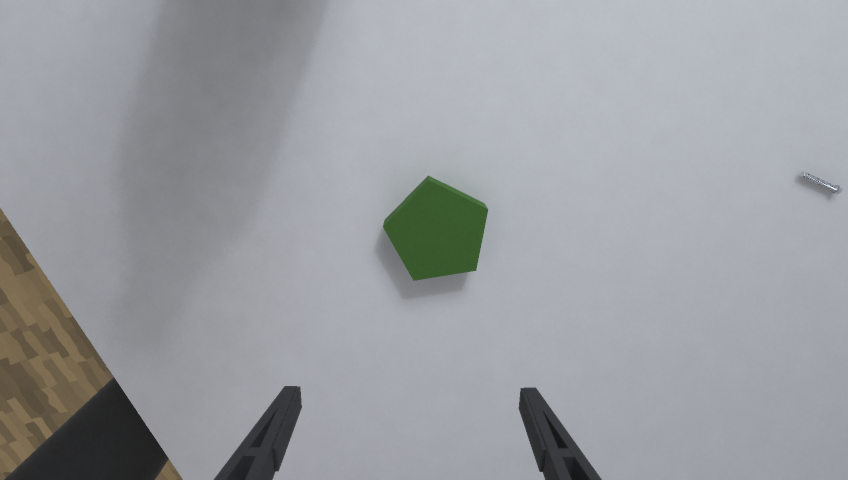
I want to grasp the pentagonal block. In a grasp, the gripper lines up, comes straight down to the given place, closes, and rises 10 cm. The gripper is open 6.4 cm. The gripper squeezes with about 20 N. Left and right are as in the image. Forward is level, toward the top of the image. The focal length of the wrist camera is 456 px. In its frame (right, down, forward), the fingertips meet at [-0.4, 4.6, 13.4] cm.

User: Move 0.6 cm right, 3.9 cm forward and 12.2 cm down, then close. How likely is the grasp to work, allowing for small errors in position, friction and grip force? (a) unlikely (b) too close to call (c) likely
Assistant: a

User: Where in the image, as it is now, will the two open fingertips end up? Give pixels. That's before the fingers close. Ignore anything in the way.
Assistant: [362, 185] and [484, 187]

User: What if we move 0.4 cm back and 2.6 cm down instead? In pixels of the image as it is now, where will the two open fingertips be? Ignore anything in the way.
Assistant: [320, 360] and [502, 361]

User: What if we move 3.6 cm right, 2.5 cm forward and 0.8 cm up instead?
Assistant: [425, 334] and [668, 336]

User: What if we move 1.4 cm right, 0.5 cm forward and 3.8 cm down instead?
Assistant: [362, 320] and [535, 321]

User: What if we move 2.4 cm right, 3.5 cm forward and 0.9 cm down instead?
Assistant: [383, 271] and [602, 273]
